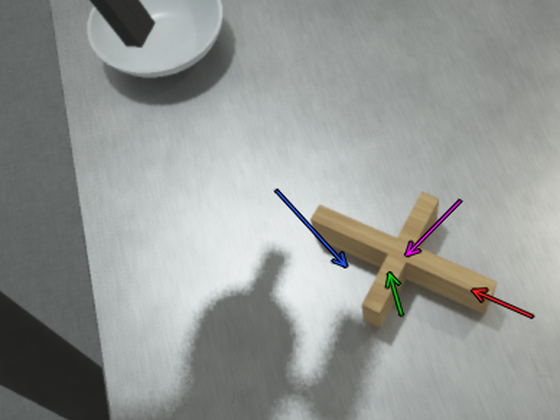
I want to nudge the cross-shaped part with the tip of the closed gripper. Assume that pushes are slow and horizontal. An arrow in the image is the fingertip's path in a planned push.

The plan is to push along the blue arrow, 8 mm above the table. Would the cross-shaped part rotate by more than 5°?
Yes
